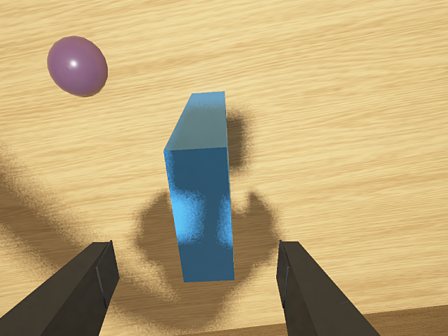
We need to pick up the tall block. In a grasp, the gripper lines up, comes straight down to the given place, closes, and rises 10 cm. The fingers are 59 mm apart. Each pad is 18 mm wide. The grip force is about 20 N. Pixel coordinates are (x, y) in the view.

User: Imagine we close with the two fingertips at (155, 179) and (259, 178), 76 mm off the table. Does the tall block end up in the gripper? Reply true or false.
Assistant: true
